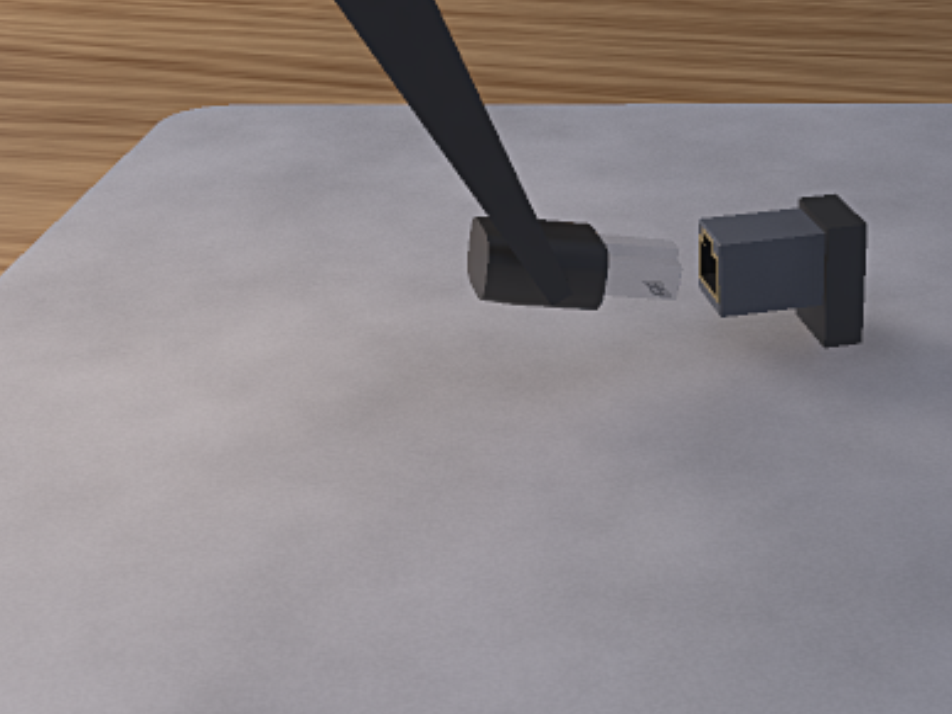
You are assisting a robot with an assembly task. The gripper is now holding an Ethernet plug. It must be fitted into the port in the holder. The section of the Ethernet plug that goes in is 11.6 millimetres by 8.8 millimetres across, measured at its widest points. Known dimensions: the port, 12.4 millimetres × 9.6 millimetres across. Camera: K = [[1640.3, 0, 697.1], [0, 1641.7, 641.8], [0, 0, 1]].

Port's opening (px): [708, 268]
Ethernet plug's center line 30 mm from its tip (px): [516, 260]
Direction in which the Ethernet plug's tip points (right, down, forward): [0.94, 0.00, 0.34]
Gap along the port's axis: 8.7 mm
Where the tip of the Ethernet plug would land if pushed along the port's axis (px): [716, 267]
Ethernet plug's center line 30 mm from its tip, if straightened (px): [514, 291]
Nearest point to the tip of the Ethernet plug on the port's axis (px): [664, 273]
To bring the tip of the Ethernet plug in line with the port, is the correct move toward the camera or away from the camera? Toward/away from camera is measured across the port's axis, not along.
Away
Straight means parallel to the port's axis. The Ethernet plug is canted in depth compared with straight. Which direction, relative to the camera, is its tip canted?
Away from the camera
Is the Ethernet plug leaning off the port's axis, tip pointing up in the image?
No
